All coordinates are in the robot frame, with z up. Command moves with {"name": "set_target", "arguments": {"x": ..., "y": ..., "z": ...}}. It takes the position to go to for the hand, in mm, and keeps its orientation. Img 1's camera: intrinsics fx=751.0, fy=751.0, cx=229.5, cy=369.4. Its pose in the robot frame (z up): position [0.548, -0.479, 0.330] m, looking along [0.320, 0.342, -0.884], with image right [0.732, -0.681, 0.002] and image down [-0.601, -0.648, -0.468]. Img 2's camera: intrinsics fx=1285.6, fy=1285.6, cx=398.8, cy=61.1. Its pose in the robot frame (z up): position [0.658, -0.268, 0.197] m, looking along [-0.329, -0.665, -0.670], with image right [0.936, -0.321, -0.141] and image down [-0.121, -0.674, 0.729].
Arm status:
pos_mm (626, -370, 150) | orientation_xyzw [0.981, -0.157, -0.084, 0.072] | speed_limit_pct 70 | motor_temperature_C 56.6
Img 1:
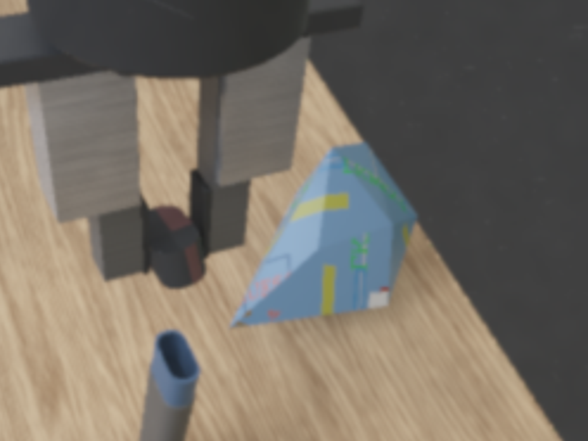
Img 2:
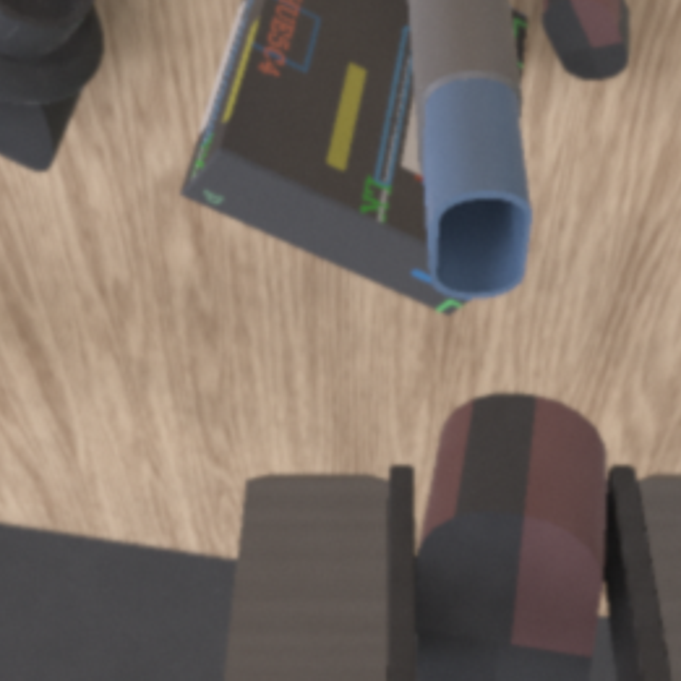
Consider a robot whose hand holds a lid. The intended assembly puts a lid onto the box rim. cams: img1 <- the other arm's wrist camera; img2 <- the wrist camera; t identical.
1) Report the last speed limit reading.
70%
